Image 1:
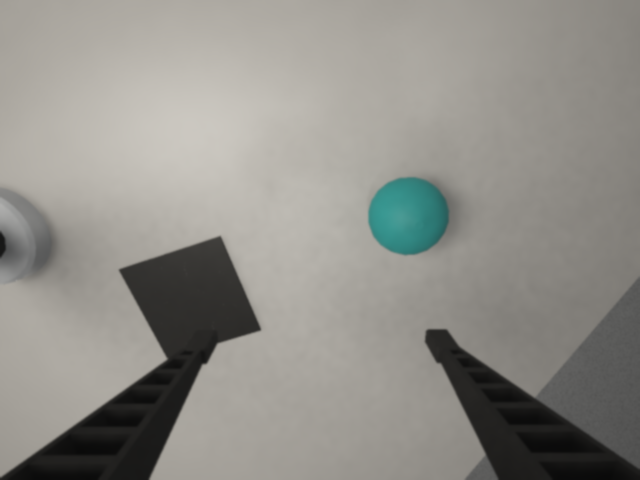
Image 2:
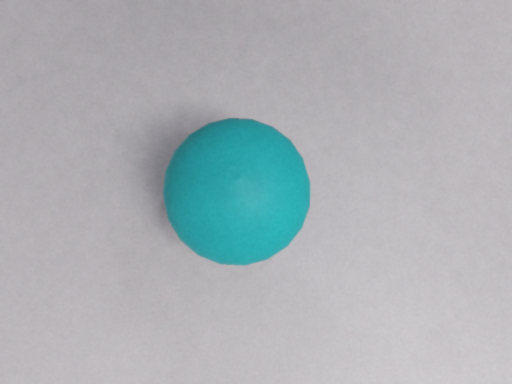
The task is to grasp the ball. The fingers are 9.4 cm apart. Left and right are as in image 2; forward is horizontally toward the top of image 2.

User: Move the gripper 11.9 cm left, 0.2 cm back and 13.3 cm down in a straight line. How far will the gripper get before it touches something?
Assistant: About 15.7 cm
